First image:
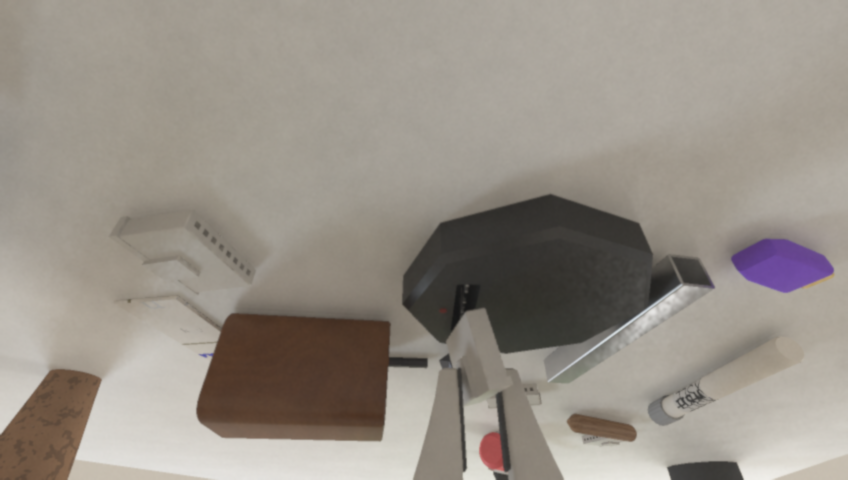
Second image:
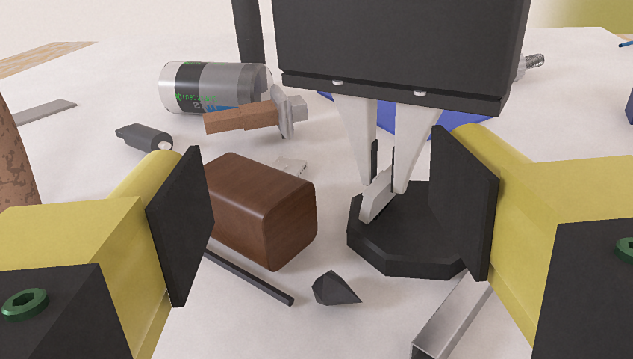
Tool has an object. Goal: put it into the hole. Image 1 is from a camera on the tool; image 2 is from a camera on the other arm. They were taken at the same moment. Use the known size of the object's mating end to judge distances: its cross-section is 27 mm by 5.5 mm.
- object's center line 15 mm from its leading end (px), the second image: [383, 185]

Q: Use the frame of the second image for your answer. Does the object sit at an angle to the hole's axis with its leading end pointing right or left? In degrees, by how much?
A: left, 9°

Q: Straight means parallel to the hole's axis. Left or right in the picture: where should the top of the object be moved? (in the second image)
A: Left
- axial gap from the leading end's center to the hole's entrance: 2.3 mm
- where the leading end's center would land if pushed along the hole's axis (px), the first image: [462, 318]
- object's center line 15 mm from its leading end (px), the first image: [479, 379]

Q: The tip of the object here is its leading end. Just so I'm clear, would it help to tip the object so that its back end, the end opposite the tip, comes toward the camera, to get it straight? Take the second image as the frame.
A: No

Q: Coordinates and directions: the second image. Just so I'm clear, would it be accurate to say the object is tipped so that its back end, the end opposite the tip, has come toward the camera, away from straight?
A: Yes
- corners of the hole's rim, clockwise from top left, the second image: [387, 189], [398, 191], [376, 220], [364, 217]
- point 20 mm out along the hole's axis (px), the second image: [383, 169]

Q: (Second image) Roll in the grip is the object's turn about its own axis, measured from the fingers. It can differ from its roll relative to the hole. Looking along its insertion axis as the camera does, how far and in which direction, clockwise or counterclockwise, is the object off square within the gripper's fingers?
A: It's 9° clockwise off square in the fingers.

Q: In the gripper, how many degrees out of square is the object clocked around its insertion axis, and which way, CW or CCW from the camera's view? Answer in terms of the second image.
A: 9° CW
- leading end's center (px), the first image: [463, 325]
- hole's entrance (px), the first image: [464, 309]
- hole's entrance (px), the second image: [382, 204]
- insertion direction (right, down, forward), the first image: [0.00, -0.79, 0.61]

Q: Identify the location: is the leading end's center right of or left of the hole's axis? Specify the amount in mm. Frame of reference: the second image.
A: left, 2.0 mm

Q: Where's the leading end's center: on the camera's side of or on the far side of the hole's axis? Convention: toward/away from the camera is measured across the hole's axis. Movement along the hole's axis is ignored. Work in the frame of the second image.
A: camera's side

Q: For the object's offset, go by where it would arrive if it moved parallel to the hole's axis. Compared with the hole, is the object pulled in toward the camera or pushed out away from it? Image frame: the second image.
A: Pulled in
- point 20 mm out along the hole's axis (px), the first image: [469, 383]

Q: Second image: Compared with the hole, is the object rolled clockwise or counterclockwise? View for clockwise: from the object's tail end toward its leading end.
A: clockwise

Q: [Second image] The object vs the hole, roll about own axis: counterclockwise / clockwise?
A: clockwise
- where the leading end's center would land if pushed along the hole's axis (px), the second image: [378, 209]
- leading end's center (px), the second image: [378, 205]

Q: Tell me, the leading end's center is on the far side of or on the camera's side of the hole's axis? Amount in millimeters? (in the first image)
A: far side, 5.4 mm

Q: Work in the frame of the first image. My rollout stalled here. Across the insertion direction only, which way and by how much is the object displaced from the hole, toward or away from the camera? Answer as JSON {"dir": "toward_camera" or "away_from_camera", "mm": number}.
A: {"dir": "away_from_camera", "mm": 5.4}
